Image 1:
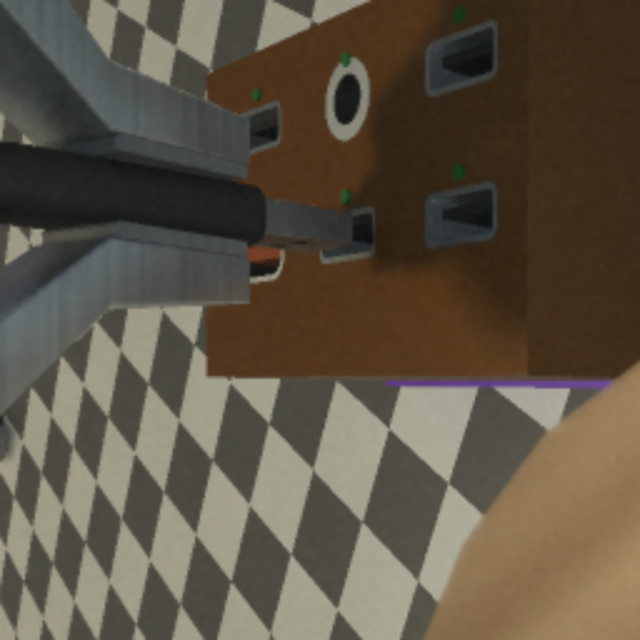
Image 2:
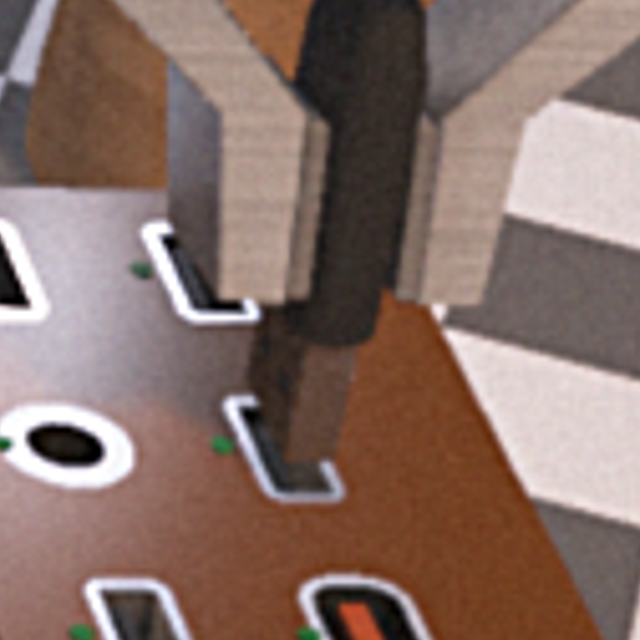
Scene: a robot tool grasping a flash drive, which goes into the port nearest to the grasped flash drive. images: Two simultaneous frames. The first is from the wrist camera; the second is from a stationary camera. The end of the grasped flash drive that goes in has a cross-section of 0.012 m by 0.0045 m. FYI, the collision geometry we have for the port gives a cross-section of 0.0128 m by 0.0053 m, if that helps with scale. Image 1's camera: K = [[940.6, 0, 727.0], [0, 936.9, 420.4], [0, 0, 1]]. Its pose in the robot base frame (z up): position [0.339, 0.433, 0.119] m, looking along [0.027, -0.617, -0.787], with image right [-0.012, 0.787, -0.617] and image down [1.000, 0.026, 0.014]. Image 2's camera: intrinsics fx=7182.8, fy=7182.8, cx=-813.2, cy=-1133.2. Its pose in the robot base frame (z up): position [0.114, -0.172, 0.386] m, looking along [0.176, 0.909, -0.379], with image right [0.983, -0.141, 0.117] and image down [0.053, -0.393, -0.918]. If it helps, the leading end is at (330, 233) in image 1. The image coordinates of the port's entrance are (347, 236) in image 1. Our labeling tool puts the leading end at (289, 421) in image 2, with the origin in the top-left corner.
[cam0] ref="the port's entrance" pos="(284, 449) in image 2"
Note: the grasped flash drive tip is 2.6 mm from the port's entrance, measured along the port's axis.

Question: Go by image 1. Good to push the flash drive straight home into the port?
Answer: Yes. It's lined up and straight, so guide it straight in.
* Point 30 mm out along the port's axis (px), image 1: (102, 199)
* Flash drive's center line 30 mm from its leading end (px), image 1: (76, 195)
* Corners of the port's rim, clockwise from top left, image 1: (323, 222), (372, 212), (372, 251), (323, 258)
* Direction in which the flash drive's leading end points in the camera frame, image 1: [0.62, -0.01, 0.79]
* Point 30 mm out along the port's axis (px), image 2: (348, 144)
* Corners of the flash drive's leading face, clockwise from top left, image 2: (243, 379), (294, 380), (335, 464), (283, 463)
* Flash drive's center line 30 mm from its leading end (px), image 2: (353, 115)
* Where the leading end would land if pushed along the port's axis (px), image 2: (283, 447)
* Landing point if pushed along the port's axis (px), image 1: (348, 236)
